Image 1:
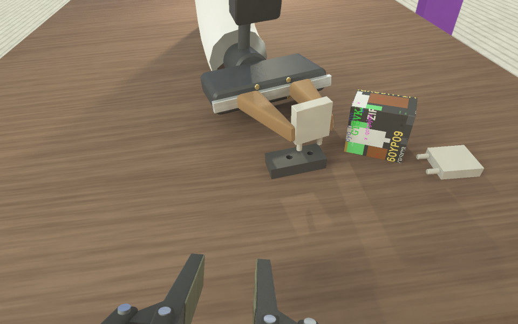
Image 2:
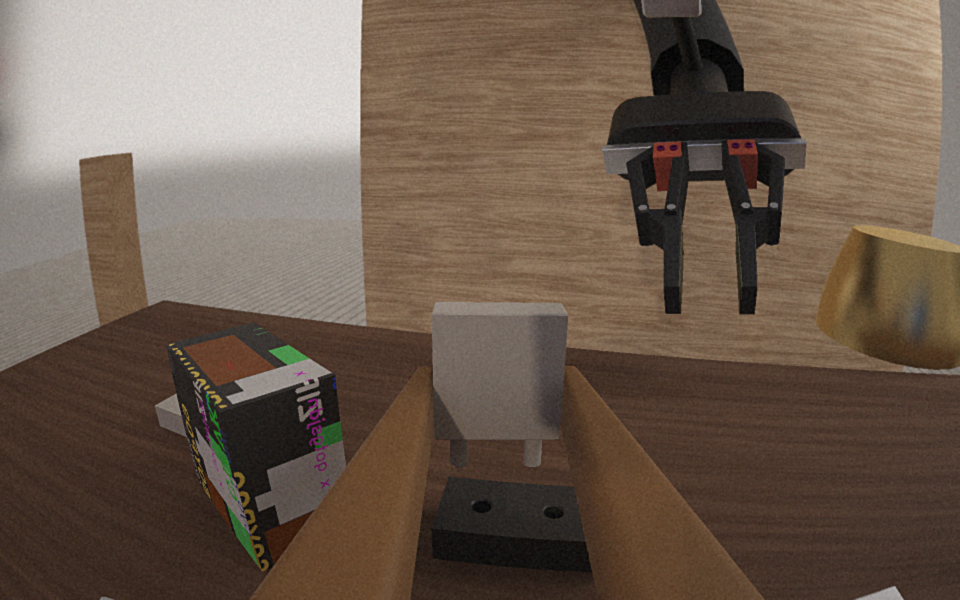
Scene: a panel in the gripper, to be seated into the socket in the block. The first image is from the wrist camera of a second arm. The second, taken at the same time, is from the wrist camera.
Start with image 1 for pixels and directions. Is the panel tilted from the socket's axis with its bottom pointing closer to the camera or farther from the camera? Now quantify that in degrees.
farther, 1°
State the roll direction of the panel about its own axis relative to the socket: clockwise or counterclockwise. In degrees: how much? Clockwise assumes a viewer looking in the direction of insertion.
counterclockwise, 8°
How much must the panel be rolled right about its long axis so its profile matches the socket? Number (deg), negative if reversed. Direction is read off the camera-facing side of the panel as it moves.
-8
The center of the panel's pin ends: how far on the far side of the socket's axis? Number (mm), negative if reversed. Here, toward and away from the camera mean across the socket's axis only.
-2
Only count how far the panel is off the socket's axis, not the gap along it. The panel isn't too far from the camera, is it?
No, it isn't.
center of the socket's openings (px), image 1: (299, 154)
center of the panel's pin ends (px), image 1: (309, 146)
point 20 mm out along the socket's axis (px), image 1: (300, 137)
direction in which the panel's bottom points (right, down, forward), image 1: [0.05, 0.74, 0.67]
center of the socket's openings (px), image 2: (517, 508)
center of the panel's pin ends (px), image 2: (495, 464)
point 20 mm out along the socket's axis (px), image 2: (521, 448)
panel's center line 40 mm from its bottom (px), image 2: (499, 323)
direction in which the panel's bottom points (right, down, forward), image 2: [-0.01, 0.97, 0.26]
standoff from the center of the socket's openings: 11 mm
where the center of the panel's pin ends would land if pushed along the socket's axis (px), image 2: (494, 496)
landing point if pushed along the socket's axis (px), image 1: (308, 156)
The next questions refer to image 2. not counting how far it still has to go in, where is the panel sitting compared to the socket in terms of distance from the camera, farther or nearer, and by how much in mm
farther, 5 mm
